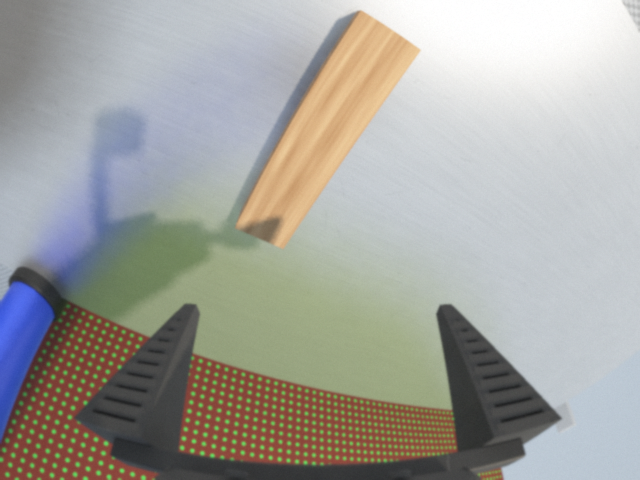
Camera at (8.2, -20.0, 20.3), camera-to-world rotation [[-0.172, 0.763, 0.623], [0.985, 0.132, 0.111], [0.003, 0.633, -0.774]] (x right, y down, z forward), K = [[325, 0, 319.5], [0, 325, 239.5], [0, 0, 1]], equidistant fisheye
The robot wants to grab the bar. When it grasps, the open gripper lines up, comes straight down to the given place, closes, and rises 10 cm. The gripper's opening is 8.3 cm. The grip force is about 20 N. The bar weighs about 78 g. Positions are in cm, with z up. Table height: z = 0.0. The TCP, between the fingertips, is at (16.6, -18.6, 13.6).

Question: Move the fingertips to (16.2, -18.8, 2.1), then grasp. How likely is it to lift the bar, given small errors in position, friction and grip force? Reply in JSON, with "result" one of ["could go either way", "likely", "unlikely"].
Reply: {"result": "could go either way"}
